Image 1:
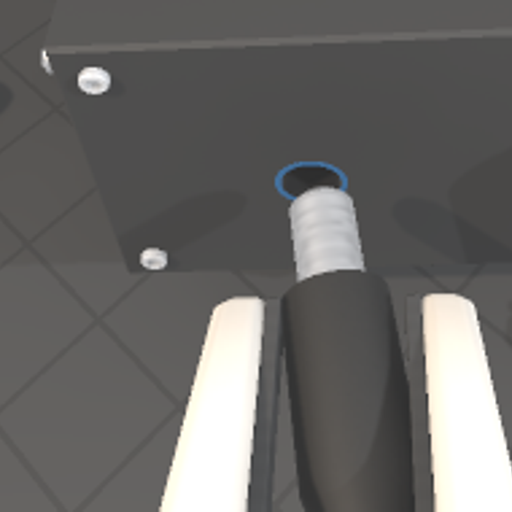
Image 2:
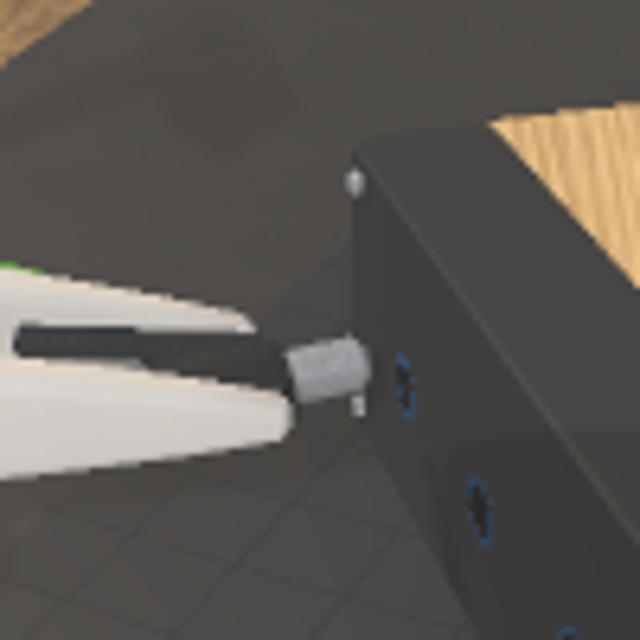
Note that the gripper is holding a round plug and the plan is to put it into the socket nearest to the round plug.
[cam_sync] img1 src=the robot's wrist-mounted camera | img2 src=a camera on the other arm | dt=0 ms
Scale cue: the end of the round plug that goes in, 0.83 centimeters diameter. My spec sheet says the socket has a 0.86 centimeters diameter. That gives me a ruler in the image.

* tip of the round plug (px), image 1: (320, 199)
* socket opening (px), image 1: (311, 182)
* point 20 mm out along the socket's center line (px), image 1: (307, 320)
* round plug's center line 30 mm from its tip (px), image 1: (355, 438)
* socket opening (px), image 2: (405, 387)
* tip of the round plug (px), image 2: (363, 360)
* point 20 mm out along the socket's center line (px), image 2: (284, 407)
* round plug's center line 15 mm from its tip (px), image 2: (274, 382)
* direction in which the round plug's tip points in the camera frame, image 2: [0.86, -0.21, 0.45]
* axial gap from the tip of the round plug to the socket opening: 7.5 mm
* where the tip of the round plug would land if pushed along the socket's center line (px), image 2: (408, 353)
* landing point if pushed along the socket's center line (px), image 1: (321, 151)

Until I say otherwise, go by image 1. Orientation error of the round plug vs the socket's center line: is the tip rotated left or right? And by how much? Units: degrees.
left, 8 degrees

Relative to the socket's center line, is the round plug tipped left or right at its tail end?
right

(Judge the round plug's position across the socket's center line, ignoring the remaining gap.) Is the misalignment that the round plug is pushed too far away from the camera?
No

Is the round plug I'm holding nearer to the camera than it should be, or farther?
It's nearer than it should be.

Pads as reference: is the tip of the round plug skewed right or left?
left

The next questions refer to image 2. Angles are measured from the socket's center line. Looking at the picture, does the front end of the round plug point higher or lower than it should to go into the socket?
higher

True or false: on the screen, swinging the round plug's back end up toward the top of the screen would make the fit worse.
False
